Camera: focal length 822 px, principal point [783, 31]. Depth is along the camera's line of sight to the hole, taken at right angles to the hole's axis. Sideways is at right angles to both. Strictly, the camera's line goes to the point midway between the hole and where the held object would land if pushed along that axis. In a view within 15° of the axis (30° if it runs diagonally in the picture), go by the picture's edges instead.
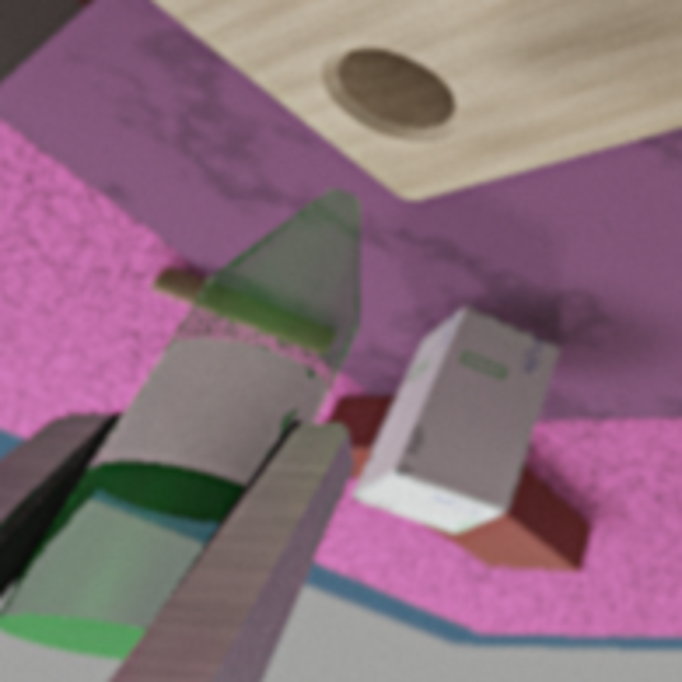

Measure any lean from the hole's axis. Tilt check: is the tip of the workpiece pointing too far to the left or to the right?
left
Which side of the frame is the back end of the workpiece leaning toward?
Right
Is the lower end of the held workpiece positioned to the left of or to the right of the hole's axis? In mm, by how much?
1.6 mm right
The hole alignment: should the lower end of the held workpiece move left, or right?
Left
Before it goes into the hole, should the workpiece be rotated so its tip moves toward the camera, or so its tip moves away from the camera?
It should be rotated so its tip moves toward the camera.
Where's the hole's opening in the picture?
[392, 97]
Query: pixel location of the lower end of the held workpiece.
[342, 199]
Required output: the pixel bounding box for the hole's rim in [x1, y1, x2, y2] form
[331, 53, 451, 136]
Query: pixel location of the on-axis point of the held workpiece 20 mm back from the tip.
[266, 341]
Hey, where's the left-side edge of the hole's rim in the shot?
[333, 68]
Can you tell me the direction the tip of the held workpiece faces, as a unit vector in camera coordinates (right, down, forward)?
[0.04, -0.67, 0.74]
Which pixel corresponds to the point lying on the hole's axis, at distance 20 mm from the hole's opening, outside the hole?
[322, 207]
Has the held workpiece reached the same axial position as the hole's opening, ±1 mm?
No
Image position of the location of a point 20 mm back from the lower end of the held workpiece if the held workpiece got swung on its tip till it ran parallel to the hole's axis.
[255, 341]
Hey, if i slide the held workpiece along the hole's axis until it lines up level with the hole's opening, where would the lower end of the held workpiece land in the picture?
[404, 98]
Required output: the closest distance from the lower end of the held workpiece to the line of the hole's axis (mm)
1.8
